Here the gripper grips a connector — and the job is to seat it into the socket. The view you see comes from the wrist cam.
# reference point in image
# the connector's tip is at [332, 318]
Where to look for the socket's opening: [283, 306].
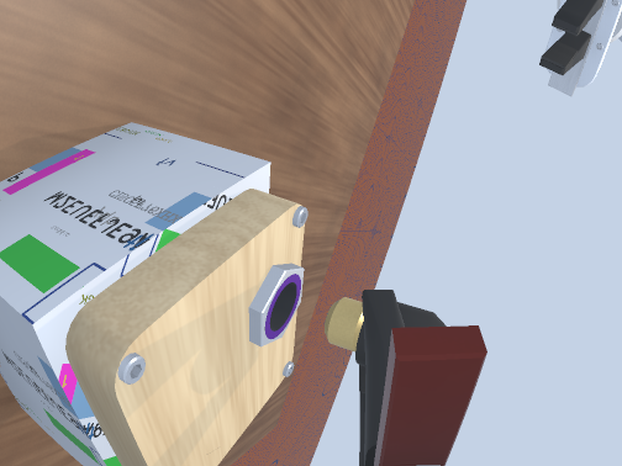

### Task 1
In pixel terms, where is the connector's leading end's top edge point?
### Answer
[337, 302]

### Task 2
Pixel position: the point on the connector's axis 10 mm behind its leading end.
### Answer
[358, 327]

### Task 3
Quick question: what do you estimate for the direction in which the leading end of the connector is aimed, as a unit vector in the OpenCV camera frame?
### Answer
[-0.90, -0.24, 0.36]

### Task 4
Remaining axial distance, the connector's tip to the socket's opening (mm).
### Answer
12.3 mm

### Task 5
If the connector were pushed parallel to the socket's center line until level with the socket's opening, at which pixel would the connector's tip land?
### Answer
[300, 304]

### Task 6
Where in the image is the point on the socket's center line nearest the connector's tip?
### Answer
[318, 321]

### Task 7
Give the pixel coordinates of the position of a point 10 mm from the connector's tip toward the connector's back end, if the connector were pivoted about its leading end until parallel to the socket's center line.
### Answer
[358, 329]

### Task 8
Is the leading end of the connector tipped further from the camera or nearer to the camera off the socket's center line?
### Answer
Further

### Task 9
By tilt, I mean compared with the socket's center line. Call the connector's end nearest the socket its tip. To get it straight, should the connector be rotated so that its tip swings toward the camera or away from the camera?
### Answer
Toward the camera

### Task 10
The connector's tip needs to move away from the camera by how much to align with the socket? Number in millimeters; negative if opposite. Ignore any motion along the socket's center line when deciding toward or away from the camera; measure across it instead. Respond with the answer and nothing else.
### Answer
-14.8
